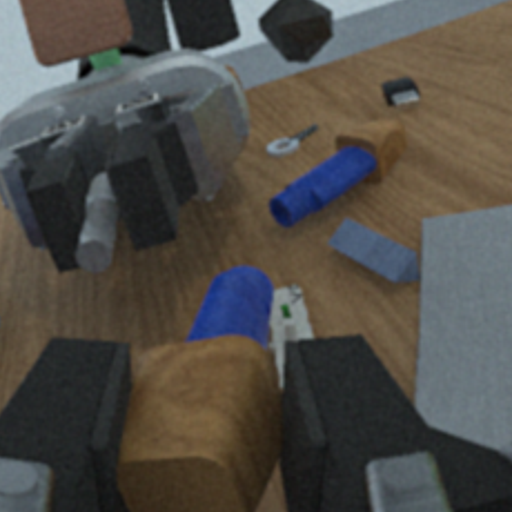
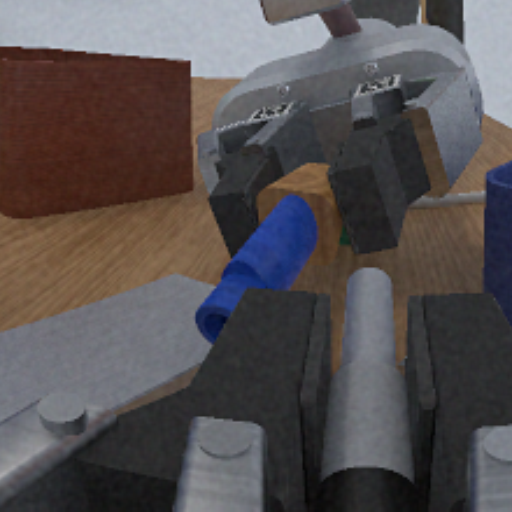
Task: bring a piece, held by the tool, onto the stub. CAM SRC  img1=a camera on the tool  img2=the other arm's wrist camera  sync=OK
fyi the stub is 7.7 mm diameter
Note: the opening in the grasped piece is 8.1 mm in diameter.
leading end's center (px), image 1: [244, 292]
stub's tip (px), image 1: [93, 256]
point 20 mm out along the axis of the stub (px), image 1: [85, 299]
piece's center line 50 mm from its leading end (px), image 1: [204, 431]
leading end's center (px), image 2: [222, 329]
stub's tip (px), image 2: [369, 286]
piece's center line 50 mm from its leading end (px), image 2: [306, 213]
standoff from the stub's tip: 6.4 mm
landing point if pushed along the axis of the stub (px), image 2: [214, 346]
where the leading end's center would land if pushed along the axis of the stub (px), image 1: [240, 279]

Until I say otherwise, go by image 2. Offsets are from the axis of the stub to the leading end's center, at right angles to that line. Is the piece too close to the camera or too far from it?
Too far

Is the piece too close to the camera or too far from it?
Too far

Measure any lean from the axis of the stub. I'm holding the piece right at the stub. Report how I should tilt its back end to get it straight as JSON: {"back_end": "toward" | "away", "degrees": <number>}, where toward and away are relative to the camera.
{"back_end": "away", "degrees": 11}

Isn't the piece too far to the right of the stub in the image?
No

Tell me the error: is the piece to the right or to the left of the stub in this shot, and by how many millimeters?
To the left, 24.1 millimeters

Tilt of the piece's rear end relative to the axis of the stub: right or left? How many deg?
right, 11°

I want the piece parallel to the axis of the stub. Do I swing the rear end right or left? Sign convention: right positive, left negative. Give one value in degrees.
-11

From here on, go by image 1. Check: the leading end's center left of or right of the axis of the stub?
right

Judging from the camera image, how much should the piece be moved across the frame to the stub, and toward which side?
31.3 mm toward the left
